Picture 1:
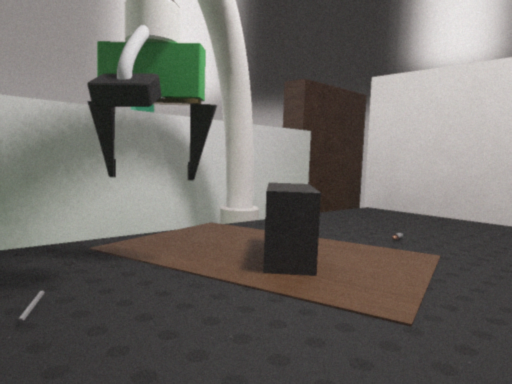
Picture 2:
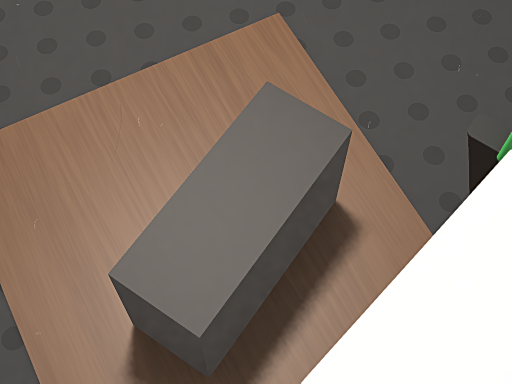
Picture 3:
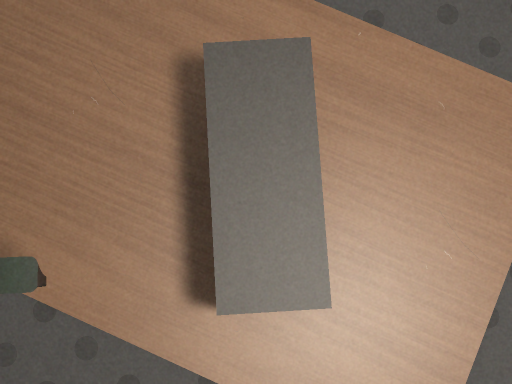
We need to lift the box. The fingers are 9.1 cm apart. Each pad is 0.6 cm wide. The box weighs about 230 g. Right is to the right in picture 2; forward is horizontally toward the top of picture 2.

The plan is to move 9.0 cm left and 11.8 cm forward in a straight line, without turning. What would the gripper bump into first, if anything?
Nothing
